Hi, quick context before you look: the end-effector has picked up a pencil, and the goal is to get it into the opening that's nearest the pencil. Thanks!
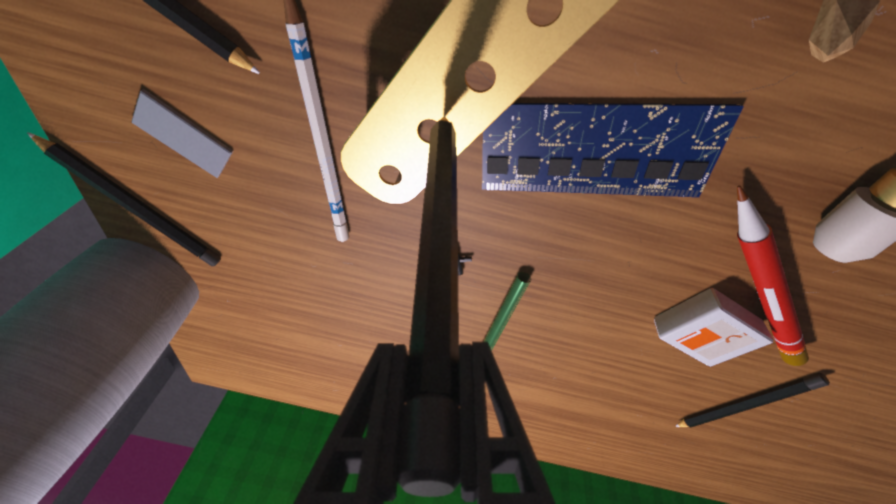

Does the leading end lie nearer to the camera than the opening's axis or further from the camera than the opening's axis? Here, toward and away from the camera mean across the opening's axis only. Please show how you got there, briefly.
Leading end at [444, 117], opening at [430, 131]
Gap along the axis ≈ 0.2 mm
Pushed straight in, it lands at [444, 116]
Its miss has a component of 19.0 px nearer to the camera
Scale that way ≈ 2.64 px/mm
Offset = 19.0 / 2.64 = 7.2 mm
Answer: nearer
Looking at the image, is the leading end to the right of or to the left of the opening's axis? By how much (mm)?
2.9 mm right
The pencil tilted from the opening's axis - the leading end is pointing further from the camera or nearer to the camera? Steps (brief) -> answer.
Leading end at [444, 117]
50 mm back along its center line: [440, 203]
If it were straight, that would be at [415, 205]
The difference has a component of 9.9 px nearer to the camera
At about 3.14 px/mm, that's 9.9 / 3.14 = 3.2 mm
Its back end leans asin(3.2 / 50) = 4° that way, so its leading end points further from the camera
Answer: further
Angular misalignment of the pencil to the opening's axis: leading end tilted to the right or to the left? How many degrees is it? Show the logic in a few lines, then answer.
Leading end at [444, 117]
50 mm back along its center line: [440, 203]
If it were straight, that would be at [415, 205]
The difference has a component of 22.3 px to the right
At about 4.03 px/mm, that's 22.3 / 4.03 = 5.5 mm
Its back end leans asin(5.5 / 50) = 6° that way, so its leading end points to the left
Answer: 6° left
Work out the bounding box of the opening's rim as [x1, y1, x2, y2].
[416, 118, 443, 144]
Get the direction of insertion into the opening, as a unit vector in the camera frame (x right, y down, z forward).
[0.14, -0.69, 0.71]
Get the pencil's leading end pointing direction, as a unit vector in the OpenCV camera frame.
[0.01, -0.67, 0.74]
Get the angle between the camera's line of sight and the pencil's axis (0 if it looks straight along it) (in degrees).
24
